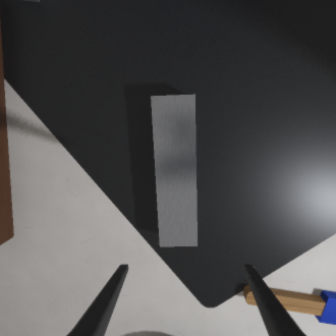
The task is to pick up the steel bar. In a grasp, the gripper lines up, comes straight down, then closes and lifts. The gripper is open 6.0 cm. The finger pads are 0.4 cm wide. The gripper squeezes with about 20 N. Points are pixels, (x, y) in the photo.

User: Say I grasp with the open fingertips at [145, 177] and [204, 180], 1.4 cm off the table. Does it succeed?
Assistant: Yes.
